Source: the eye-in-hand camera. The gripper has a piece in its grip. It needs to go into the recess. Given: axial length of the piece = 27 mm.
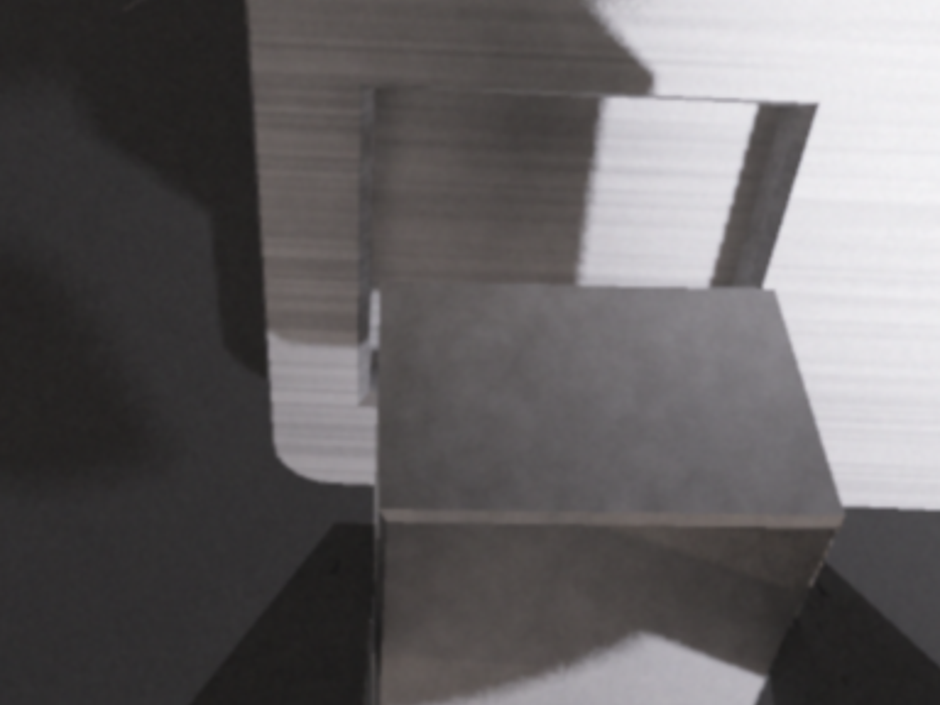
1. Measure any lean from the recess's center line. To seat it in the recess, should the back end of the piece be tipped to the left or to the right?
left
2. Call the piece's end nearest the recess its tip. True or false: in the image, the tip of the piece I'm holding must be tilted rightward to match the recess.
True
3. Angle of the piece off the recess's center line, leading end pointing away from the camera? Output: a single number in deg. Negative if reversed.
-3
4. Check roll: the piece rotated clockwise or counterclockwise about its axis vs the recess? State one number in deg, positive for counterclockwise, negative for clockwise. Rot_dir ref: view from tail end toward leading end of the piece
0
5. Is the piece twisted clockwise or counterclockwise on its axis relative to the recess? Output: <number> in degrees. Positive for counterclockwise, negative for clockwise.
0
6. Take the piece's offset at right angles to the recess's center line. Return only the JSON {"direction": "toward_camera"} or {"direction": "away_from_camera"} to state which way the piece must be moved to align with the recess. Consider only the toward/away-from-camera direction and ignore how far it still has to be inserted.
{"direction": "toward_camera"}
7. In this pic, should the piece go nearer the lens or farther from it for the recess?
Nearer
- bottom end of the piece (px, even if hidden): x=553, y=412
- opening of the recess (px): x=561, y=271
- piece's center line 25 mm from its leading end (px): x=579, y=625
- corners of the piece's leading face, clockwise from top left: x=387, y=282, x=764, y=288, x=688, y=518, x=380, y=514
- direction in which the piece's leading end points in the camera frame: [0.00, -0.74, 0.67]
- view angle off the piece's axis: 48°
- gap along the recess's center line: 17.9 mm
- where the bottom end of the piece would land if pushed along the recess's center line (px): x=544, y=297
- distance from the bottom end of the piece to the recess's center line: 4.0 mm
